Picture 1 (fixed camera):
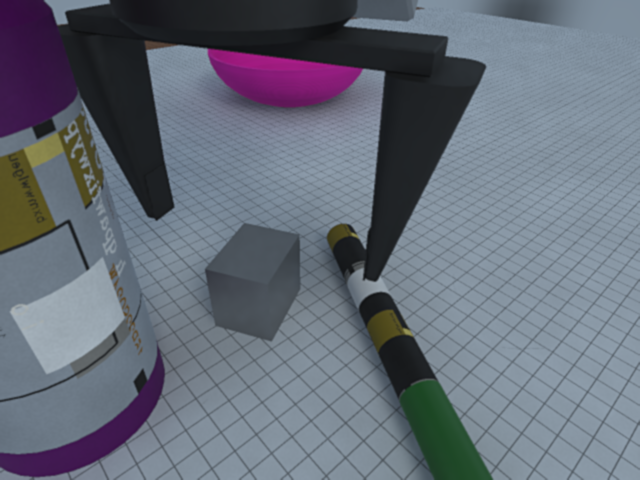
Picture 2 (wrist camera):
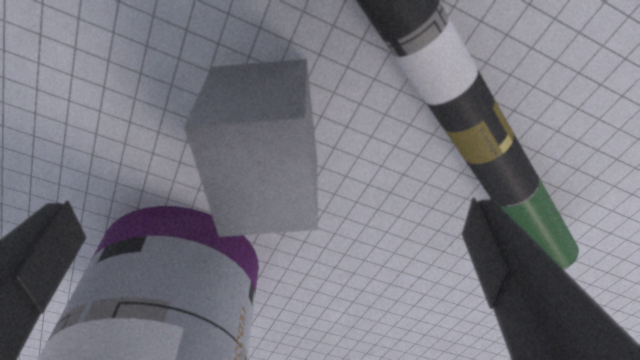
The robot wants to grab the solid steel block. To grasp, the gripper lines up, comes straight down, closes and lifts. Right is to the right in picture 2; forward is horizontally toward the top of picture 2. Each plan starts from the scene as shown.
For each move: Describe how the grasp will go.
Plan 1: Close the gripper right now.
The fingers miss it, and close on air.
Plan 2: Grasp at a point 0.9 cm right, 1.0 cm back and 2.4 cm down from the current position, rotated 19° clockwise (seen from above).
It's held firmly, and lifts cleanly.
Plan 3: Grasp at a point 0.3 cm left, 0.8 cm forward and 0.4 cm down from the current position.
The fingers miss it, and close on air.
